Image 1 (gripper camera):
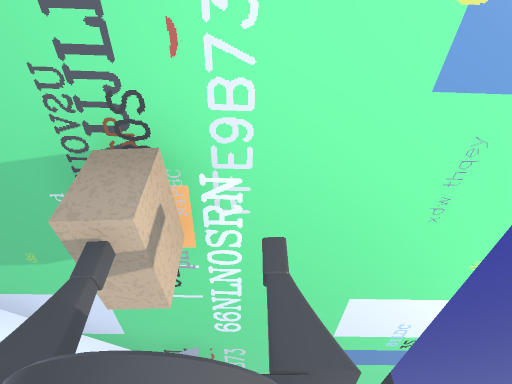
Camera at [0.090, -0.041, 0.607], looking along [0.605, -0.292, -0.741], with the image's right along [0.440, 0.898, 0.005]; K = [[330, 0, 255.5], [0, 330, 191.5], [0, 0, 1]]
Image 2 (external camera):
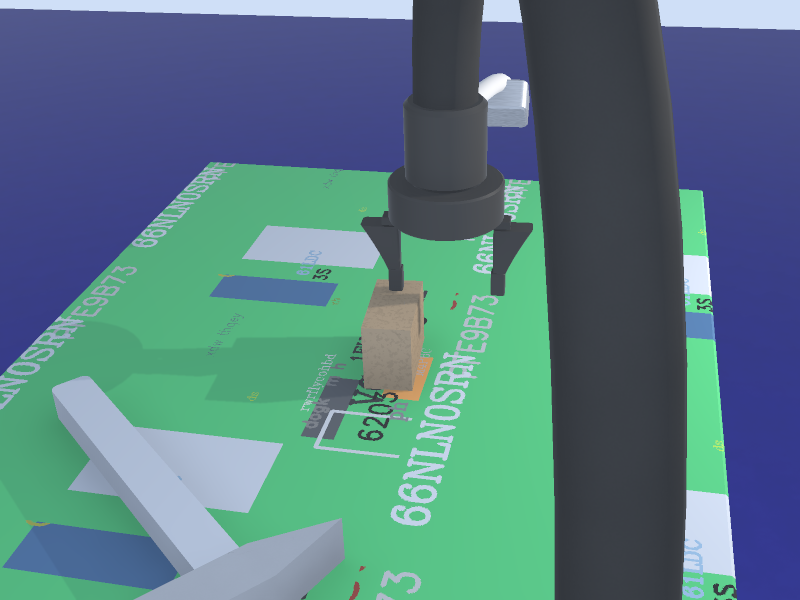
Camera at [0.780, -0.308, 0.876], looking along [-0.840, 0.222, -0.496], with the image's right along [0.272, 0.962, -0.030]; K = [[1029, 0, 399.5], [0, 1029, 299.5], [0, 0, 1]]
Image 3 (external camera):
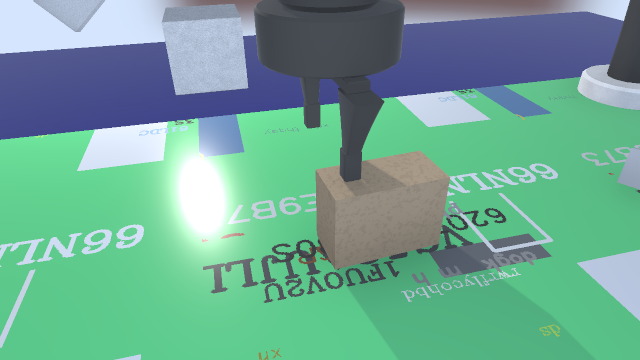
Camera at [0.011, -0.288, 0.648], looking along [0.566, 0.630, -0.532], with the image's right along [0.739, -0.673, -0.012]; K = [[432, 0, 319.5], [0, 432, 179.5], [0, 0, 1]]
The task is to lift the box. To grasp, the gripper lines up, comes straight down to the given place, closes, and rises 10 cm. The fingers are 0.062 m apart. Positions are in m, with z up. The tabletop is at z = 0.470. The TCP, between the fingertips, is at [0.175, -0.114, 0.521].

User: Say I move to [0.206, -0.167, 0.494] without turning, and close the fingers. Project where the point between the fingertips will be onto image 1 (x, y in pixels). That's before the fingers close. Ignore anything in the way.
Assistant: [147, 265]

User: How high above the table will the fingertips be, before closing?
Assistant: 0.024 m

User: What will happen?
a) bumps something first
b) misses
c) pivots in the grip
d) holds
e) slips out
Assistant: d
